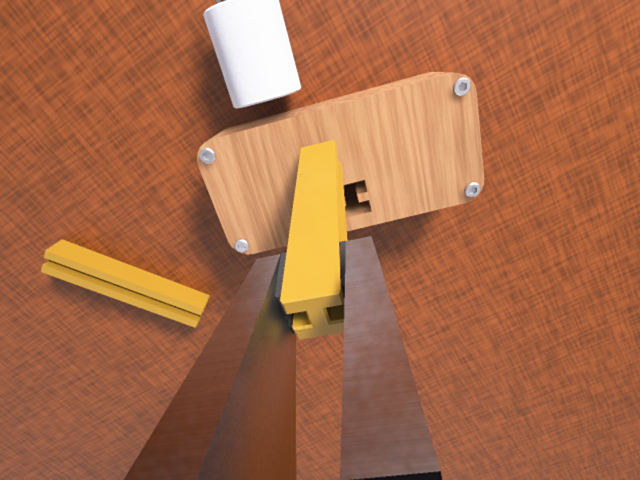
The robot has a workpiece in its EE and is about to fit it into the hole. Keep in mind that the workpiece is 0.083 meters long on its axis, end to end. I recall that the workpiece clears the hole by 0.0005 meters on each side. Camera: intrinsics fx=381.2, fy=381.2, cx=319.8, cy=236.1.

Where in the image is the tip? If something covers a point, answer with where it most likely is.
x=322, y=158
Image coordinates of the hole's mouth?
x=351, y=200
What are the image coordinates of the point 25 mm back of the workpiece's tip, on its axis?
x=321, y=189
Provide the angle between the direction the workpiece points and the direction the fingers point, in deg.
0
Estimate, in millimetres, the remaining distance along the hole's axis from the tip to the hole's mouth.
1.8 mm
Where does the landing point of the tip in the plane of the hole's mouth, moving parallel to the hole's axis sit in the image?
x=322, y=157
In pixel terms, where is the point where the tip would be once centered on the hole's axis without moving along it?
x=352, y=201
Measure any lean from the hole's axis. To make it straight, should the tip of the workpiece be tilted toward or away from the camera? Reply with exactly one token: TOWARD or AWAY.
AWAY
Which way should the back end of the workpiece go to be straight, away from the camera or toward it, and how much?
Toward the camera, 12 degrees.
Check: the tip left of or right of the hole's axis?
Left
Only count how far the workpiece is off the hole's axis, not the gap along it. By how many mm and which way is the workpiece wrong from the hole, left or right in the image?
9.3 mm left
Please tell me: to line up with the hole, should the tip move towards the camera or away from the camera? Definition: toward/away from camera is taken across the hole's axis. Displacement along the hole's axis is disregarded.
Away
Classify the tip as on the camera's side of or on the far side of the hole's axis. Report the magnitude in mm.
19.9 mm to the camera's side
